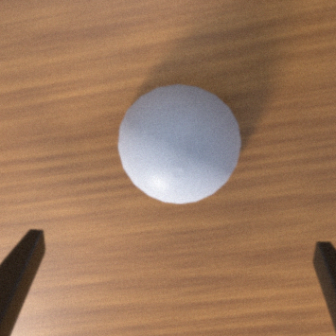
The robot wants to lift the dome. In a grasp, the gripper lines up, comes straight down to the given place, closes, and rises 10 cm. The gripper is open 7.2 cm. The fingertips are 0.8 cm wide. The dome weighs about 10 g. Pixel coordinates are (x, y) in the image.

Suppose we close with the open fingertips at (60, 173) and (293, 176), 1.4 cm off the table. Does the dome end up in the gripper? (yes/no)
no
